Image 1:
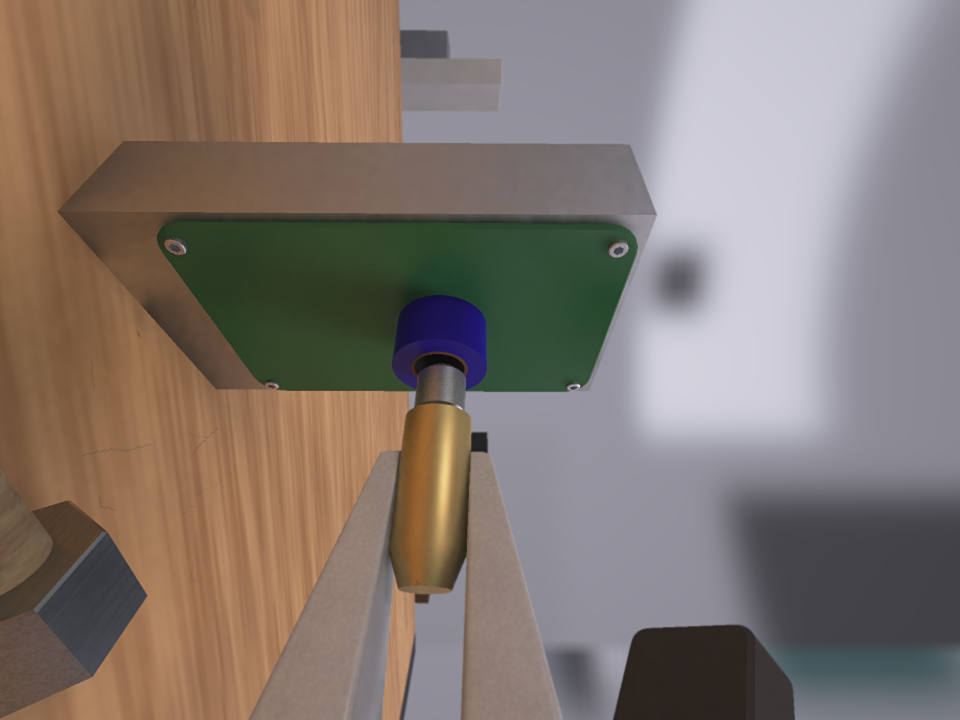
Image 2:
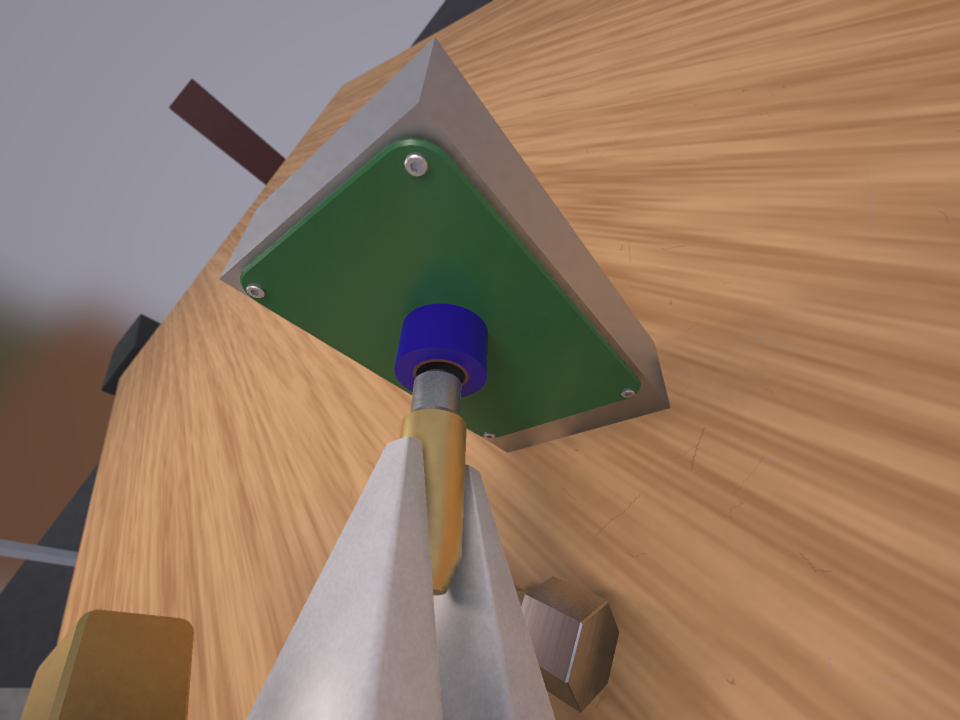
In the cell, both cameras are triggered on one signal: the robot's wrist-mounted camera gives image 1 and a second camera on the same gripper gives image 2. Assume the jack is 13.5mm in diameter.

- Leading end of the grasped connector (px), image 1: (442, 373)
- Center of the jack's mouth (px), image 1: (439, 368)
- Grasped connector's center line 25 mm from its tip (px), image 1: (435, 462)
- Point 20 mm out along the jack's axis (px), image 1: (434, 436)
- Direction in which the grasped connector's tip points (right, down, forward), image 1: [0.02, -0.81, 0.58]
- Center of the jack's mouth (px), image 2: (440, 375)
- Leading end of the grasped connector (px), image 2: (438, 378)
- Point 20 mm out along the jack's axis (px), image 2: (433, 442)
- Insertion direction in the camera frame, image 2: [0.04, -0.81, 0.58]
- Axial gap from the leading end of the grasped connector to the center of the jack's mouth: 1.3 mm
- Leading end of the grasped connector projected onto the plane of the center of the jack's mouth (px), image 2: (438, 374)
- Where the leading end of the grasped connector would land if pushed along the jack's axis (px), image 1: (442, 368)
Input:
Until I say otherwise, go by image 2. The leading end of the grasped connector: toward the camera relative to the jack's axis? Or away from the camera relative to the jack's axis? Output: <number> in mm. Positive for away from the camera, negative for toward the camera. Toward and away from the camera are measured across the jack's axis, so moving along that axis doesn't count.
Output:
-0.6
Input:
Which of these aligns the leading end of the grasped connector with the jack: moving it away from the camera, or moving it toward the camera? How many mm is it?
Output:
Away, 0.6 mm
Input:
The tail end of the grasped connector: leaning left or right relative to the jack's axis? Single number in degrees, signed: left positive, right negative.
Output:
-1
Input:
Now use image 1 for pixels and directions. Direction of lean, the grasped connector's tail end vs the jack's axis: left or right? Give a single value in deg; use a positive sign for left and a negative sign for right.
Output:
+1
